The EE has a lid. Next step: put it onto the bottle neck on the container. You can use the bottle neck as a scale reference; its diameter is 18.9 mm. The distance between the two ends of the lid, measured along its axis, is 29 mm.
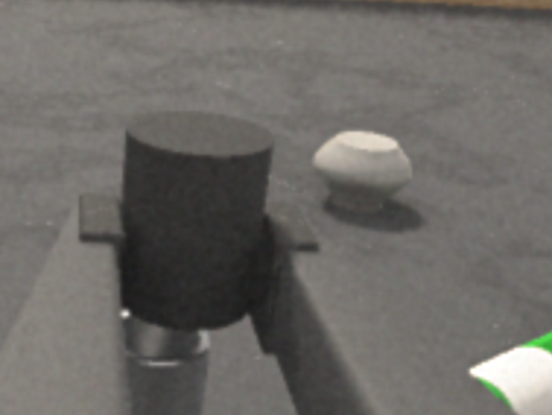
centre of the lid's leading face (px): (182, 298)
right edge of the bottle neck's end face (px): (211, 340)
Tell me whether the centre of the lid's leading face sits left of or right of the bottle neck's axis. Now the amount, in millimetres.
right, 3.9 mm
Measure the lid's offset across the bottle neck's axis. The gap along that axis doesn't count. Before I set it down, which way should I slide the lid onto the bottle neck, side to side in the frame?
Left
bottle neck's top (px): (155, 334)
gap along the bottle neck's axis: 7.2 mm
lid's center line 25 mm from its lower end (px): (197, 155)
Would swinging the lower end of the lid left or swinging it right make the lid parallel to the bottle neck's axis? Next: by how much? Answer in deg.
0.0°
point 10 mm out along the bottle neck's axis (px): (160, 281)
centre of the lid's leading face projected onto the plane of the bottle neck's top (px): (178, 336)
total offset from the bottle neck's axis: 3.9 mm
